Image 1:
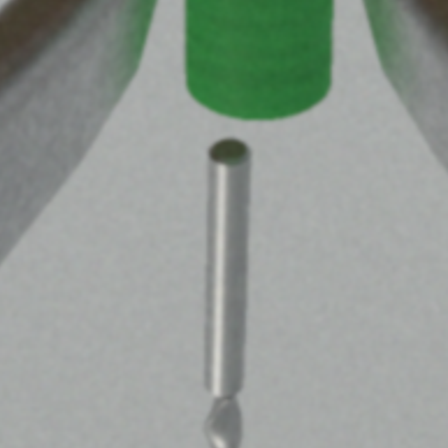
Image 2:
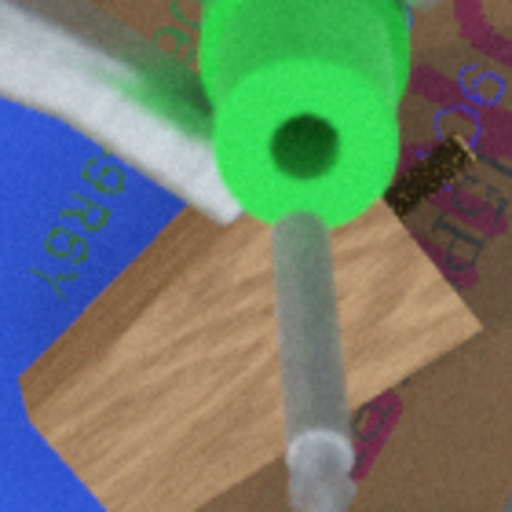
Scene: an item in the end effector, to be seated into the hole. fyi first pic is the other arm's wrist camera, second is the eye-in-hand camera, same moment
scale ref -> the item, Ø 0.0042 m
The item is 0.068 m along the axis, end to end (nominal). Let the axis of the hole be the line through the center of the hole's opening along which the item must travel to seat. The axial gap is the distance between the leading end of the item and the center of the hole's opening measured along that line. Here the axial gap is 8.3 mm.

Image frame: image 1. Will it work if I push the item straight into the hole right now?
Not yet. Tilt the item's back end 4° closer to the camera, pivoting on its leading end. Move the item 2.7 mm right and 1.6 mm closer to the camera. Then guide it straight in.
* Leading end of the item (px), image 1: (230, 148)
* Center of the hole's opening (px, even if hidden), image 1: (258, 83)
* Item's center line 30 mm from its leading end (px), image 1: (224, 379)
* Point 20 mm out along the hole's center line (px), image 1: (257, 257)
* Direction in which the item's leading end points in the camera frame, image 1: [0.03, -0.88, -0.47]
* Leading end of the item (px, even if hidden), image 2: (300, 233)
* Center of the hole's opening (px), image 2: (306, 148)
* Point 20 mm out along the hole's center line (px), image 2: (307, 264)
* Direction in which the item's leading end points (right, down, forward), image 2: [-0.05, -0.58, 0.81]
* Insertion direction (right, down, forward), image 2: [-0.01, -0.53, 0.85]
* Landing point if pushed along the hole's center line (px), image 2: (299, 186)
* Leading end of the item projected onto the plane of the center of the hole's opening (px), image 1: (229, 74)

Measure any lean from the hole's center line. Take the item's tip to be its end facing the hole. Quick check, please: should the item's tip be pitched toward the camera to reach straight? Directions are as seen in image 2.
No
